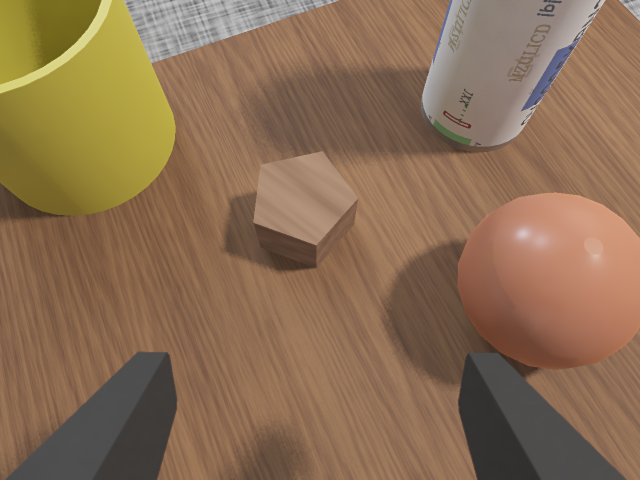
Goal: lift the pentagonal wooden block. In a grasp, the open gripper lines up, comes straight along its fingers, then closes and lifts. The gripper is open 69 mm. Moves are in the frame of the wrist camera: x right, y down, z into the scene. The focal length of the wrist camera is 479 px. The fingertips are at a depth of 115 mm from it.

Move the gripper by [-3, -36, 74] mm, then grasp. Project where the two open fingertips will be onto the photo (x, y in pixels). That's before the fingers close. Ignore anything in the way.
[223, 233] and [398, 233]

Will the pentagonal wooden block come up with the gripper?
No

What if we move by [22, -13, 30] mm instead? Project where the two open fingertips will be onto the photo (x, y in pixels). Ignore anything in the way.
[275, 307] and [504, 308]

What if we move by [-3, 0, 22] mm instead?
[185, 355] and [427, 356]

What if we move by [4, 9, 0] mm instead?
[189, 415] and [477, 416]

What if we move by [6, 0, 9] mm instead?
[205, 368] and [473, 369]

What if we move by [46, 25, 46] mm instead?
[353, 413] and [559, 414]

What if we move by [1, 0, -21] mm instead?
[143, 409] and [497, 410]

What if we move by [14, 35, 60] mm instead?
[262, 426] and [451, 426]

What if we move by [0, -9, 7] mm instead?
[181, 333] and [454, 334]
